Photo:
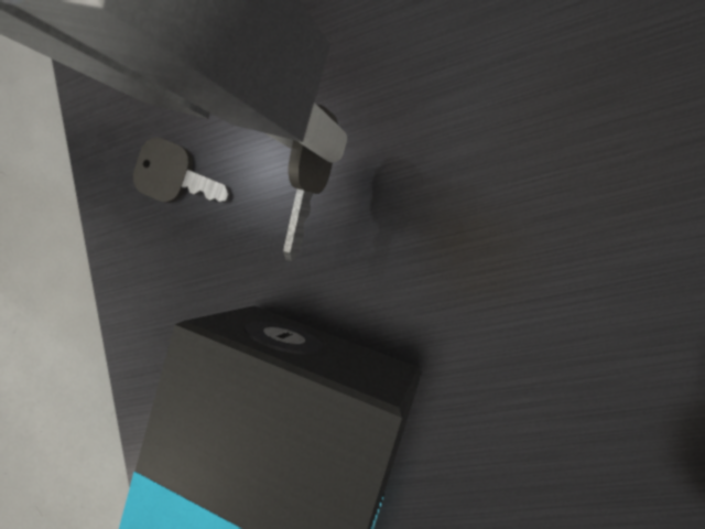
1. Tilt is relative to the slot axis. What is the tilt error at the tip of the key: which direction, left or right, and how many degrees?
Right, 3°
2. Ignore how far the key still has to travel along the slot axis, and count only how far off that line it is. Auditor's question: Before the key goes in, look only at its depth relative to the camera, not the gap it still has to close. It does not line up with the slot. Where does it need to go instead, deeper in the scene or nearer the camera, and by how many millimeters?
Deeper in the scene, 6.6 mm
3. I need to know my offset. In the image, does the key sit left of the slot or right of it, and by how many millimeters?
Left of it, 5.1 mm
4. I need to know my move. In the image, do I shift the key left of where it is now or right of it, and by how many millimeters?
Right of it, 5.1 mm
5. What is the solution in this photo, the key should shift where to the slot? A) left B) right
B
